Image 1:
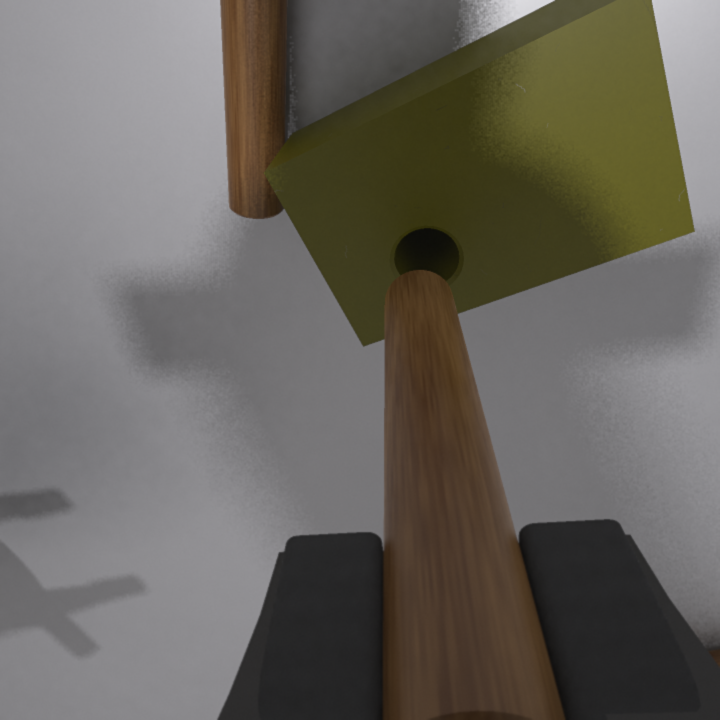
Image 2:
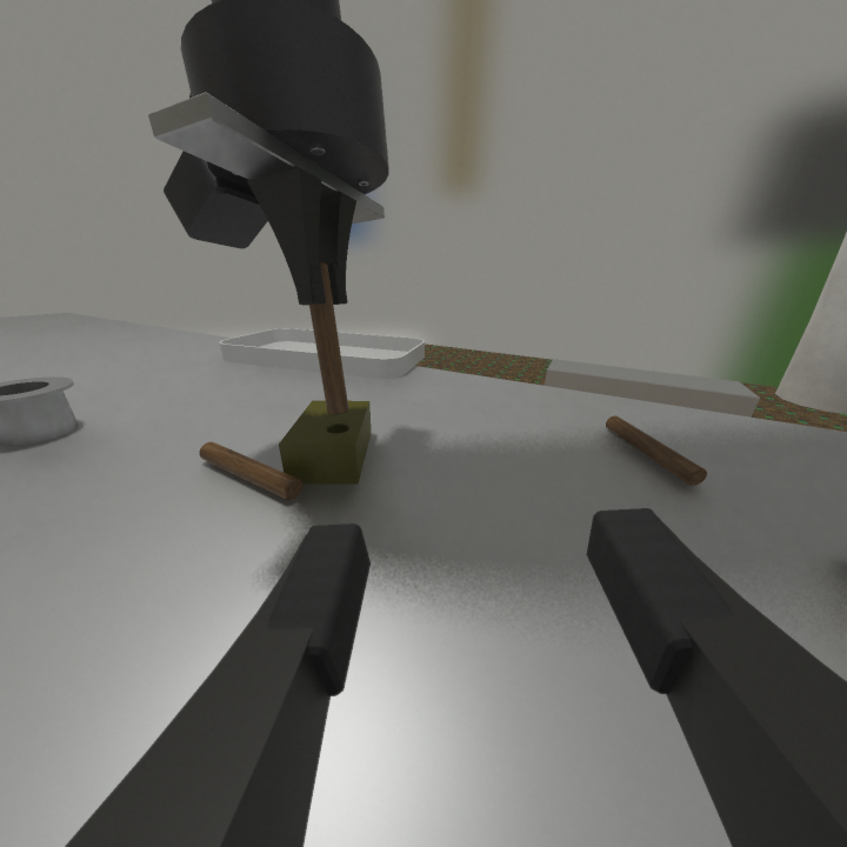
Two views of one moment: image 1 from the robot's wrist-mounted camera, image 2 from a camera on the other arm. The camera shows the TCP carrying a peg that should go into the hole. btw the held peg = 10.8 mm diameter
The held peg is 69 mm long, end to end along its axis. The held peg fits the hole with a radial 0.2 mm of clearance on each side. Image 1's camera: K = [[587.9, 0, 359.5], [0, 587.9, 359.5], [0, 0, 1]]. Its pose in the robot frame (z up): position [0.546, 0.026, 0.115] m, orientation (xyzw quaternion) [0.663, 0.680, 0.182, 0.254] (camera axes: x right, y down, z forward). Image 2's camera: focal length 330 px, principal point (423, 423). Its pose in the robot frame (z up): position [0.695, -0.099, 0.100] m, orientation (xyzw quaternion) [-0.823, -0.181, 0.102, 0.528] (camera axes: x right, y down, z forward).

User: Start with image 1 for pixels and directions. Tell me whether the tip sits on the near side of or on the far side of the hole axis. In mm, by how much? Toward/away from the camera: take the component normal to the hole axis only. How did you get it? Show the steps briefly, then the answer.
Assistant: Image 1: tip at (418, 300), hole at (426, 260)
Image 2: tip at (338, 412), hole at (337, 428)
Let g be the gap along the axis, d the offset away from image 1's camera, and s the offset to the right in image 1
s ≈ -1.0 mm
In image 1 it looks 6.4 mm out along the axis: 0.44 g + 0.9 d + 0.01 s = 6.4
In image 2 it looks 8.3 mm out along the axis: 0.9 g - 0.26 d + 0.33 s = 8.3
Solving: g = 10.2 mm, d = 2.1 mm
Answer: Far side, 2.1 mm

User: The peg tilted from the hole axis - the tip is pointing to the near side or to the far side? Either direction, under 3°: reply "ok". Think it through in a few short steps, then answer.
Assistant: Tip at (418, 300)
50 mm back along its center line: (447, 530)
If it were straight, that would be at (405, 579)
The difference has a component of 46.4 px to the near side
At about 7.06 px/mm, that's 46.4 / 7.06 = 6.6 mm
Its back end leans asin(6.6 / 50) = 8° that way, so its tip points to the far side
Answer: Far side

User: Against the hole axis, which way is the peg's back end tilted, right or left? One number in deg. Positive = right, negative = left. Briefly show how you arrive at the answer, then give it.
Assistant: Tip at (418, 300)
50 mm back along its center line: (447, 530)
If it were straight, that would be at (405, 579)
The difference has a component of 39.3 px right
At about 11.55 px/mm, that's 39.3 / 11.55 = 3.4 mm
Its back end leans asin(3.4 / 50) = 4° that way, so its tip points left
Answer: 4
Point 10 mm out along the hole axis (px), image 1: (425, 289)
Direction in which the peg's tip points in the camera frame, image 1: [0.04, -0.47, 0.88]
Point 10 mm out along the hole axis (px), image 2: (336, 410)
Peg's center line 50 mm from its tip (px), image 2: (321, 309)
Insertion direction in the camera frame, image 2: [-0.02, 0.91, 0.42]
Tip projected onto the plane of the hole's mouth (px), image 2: (340, 429)
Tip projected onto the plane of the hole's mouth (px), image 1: (420, 271)

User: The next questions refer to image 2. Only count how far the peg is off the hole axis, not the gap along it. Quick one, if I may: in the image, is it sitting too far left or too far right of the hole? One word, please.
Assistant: right

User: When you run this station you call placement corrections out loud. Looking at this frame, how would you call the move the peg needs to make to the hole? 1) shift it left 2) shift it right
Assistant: 1
